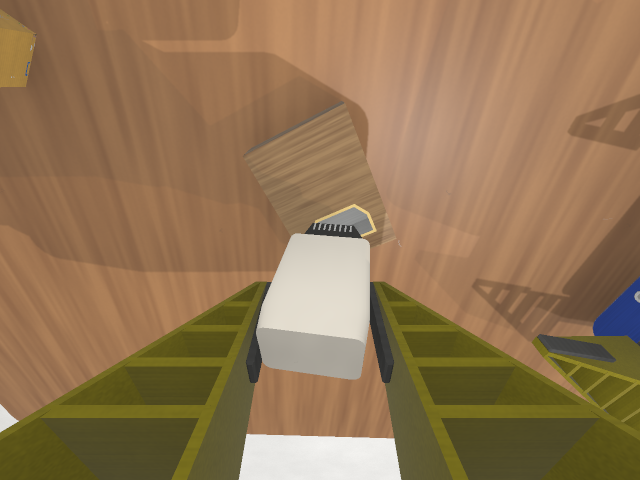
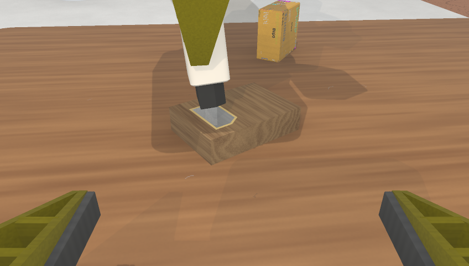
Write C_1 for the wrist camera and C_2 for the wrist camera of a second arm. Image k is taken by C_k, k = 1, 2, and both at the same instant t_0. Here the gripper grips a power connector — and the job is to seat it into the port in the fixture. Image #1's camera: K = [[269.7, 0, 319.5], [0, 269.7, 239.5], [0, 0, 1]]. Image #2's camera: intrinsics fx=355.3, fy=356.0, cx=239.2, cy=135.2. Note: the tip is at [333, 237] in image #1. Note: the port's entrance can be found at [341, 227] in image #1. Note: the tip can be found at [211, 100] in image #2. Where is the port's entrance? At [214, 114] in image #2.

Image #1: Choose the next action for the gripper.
Tilt the power connector's back end 9° right and 4° to the near side, pivoting on its tip. Turn it 25° counterclockwise, as seen from its back end. Shift the power connector 3.2 mm right and 0.5 mm to the near side. Then slide it straight in.
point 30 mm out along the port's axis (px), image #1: [350, 285]
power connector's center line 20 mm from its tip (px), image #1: [324, 280]
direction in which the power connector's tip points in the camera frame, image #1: [0.15, -0.57, 0.81]
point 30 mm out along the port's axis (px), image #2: [213, 41]
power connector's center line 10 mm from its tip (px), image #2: [207, 76]
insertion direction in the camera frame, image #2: [-0.01, 0.85, 0.52]
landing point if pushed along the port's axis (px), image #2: [211, 111]
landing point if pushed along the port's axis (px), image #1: [332, 230]

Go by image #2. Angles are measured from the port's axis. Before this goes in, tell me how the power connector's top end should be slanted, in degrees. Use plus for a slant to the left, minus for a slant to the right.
-6°

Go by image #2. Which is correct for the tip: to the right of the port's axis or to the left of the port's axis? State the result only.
left
